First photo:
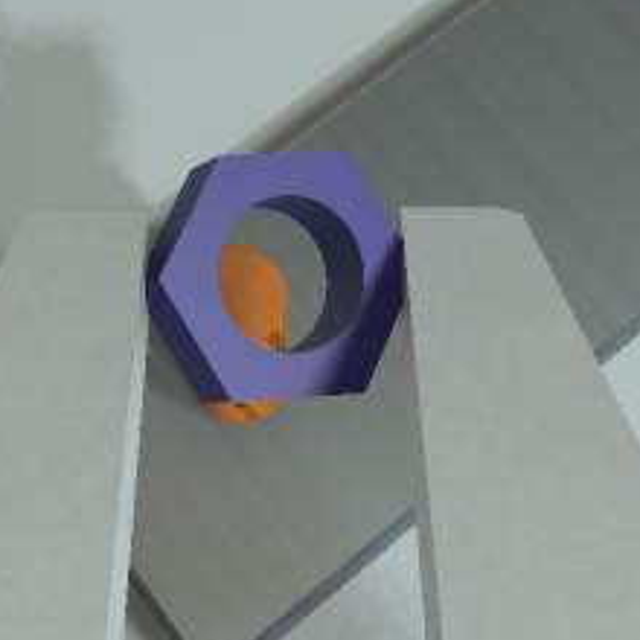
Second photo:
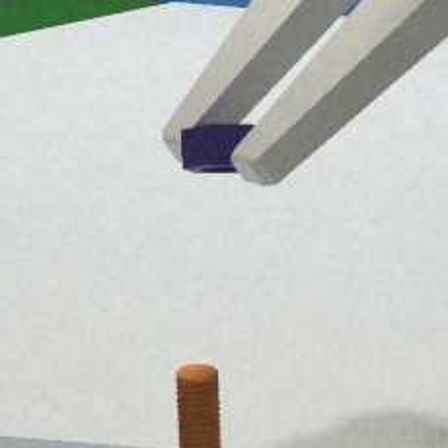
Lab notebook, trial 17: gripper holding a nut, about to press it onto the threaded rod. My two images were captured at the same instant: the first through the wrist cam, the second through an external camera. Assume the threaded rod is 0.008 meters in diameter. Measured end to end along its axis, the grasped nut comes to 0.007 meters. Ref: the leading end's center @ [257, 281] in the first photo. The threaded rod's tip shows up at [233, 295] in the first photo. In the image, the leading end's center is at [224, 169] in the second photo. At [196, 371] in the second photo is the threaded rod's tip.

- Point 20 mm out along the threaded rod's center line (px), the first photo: [227, 207]
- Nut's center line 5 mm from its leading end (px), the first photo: [282, 275]
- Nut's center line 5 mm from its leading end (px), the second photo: [223, 140]
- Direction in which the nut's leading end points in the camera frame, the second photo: [0.04, 1.00, 0.09]
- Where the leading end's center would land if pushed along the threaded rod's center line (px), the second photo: [230, 355]
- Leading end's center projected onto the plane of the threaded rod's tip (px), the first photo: [262, 423]

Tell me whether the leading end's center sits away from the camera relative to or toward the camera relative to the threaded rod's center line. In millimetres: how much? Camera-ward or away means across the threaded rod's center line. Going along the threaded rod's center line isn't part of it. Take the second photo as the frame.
7 mm away

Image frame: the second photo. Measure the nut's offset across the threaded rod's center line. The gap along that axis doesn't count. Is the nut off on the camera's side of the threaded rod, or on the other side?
the other side

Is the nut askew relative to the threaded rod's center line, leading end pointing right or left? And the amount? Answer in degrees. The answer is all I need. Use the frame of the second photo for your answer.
0.0°

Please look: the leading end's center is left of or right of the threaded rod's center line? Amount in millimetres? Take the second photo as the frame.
6 mm right

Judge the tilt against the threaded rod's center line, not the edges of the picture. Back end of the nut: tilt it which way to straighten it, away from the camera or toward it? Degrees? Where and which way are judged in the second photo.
Toward the camera, 20.5°

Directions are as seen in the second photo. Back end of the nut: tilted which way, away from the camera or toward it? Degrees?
Away from the camera, 20.5°
